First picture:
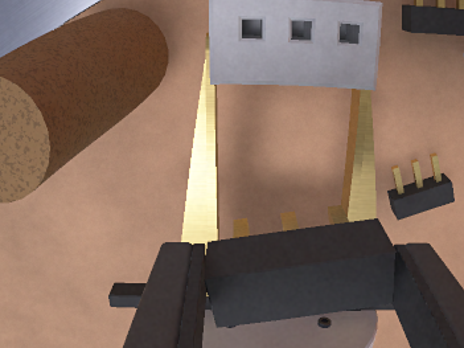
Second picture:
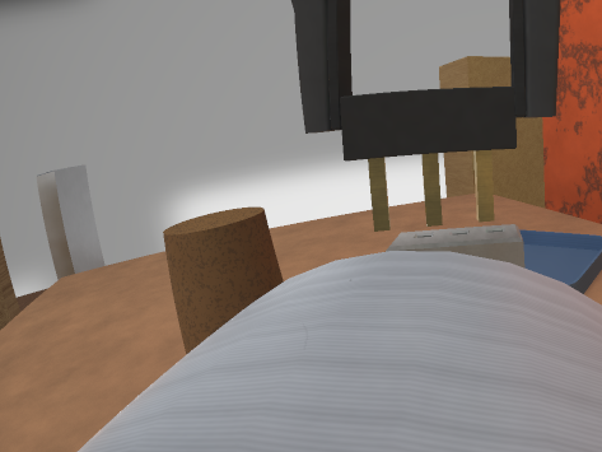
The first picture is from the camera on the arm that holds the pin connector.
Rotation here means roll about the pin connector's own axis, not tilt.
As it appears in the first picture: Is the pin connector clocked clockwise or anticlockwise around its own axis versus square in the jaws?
anticlockwise
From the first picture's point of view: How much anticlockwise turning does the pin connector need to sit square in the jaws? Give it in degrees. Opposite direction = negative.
-9
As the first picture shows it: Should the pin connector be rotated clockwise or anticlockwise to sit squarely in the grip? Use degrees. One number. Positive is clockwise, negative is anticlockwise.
9
